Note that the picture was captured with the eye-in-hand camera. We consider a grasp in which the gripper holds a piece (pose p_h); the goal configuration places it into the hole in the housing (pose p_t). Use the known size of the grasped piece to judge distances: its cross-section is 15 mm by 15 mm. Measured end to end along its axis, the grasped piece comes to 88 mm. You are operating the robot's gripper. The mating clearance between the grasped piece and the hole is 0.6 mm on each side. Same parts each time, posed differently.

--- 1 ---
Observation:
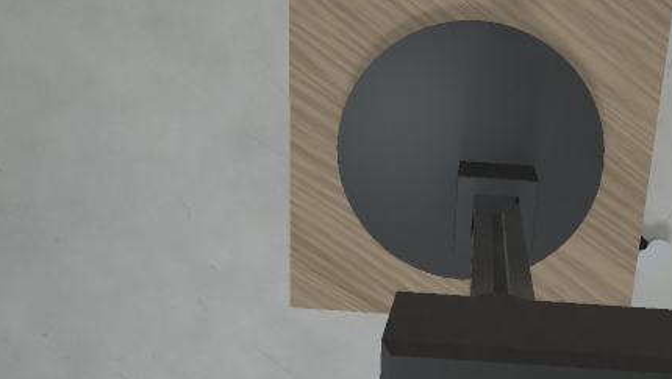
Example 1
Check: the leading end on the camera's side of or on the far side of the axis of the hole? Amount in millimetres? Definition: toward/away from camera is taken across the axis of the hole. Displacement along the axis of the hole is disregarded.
0.0 mm
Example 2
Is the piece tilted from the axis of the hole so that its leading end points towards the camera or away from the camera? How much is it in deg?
0.0°
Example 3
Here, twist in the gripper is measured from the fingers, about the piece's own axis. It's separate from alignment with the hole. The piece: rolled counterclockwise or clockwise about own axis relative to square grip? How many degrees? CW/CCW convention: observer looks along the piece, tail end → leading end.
0.0°
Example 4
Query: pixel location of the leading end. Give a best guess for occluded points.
(495, 223)
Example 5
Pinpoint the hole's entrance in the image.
(495, 217)
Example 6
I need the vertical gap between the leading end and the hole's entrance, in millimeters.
6.5

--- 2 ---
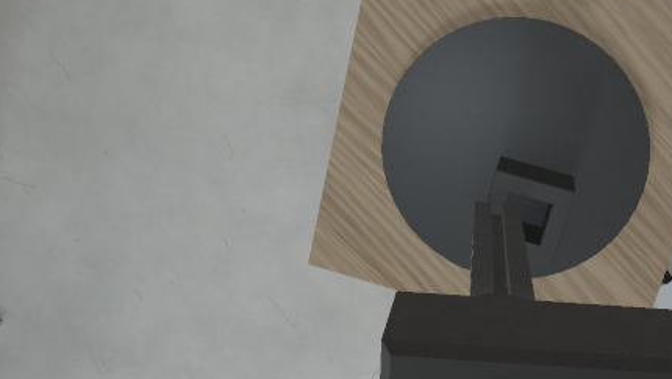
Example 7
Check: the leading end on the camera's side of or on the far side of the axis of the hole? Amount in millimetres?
2.0 mm to the far side
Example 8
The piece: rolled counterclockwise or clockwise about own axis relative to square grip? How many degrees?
0.0°
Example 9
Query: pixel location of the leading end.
(495, 223)
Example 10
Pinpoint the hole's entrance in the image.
(524, 218)
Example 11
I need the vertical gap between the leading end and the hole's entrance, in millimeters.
5.8

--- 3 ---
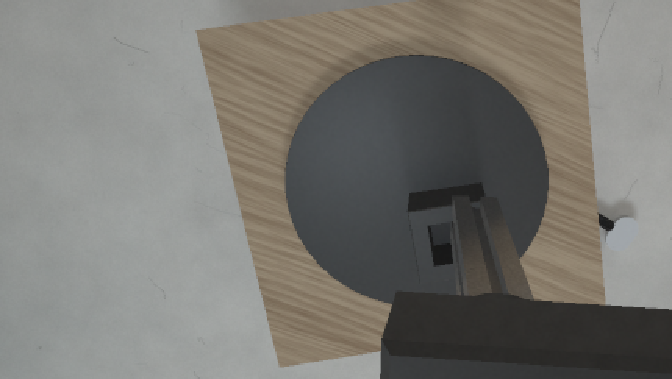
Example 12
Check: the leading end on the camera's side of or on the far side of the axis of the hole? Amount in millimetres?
12.6 mm to the camera's side
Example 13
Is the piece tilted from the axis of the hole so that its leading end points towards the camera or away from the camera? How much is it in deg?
1.3° towards
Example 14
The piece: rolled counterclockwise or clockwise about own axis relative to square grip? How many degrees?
0.0°
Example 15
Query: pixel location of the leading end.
(473, 216)
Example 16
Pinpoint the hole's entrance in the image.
(452, 242)
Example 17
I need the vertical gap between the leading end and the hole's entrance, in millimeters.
10.1

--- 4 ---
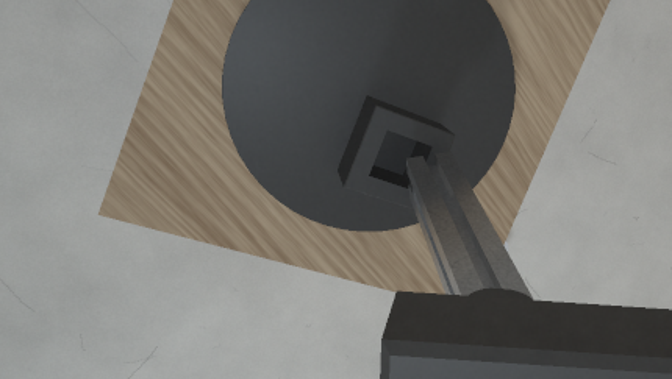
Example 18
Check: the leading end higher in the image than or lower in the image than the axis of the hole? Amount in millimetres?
4.7 mm lower
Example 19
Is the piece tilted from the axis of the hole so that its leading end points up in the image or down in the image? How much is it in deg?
12.7° up
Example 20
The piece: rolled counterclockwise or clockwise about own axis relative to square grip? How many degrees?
9.8° counterclockwise
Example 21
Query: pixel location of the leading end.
(430, 174)
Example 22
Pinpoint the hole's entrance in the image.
(401, 161)
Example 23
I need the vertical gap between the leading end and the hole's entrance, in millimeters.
3.3
